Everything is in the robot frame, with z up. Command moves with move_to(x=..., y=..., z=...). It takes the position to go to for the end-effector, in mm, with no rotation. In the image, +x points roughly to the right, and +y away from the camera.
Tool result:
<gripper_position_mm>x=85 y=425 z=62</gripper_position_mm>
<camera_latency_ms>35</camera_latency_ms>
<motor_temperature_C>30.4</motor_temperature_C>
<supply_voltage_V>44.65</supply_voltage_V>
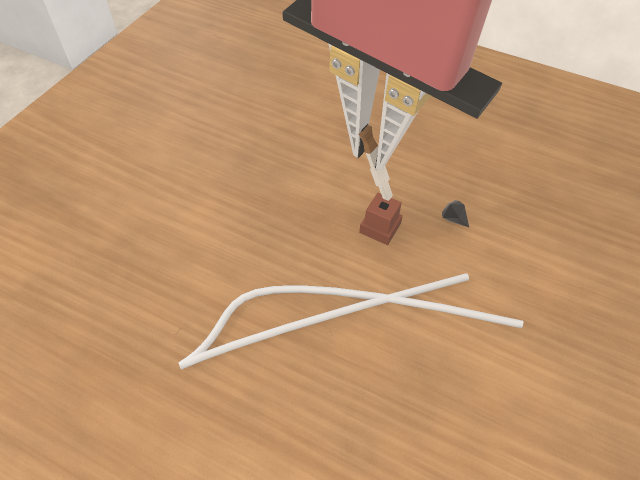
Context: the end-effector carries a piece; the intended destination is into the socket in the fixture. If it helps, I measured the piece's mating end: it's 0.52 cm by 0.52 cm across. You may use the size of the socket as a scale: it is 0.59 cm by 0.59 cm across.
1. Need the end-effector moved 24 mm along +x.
move_to(x=109, y=425, z=62)

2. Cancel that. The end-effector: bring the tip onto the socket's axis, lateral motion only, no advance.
move_to(x=83, y=424, z=62)
